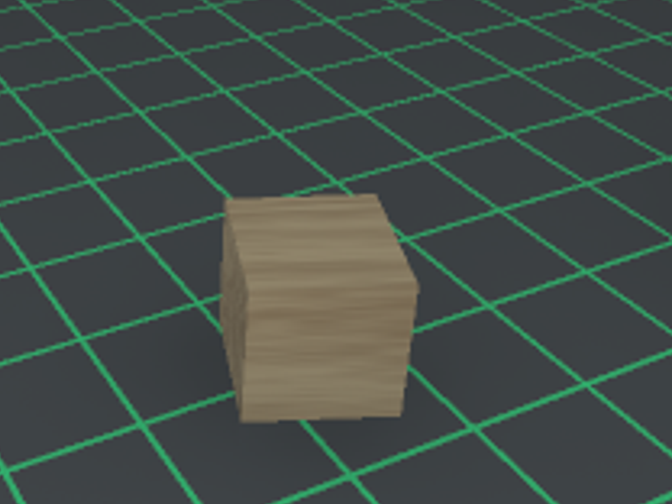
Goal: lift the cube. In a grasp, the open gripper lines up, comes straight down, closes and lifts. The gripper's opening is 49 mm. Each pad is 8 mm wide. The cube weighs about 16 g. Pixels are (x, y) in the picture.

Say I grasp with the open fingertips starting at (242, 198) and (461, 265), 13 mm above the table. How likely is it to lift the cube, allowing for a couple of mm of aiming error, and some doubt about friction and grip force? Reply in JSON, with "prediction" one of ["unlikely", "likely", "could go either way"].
{"prediction": "unlikely"}
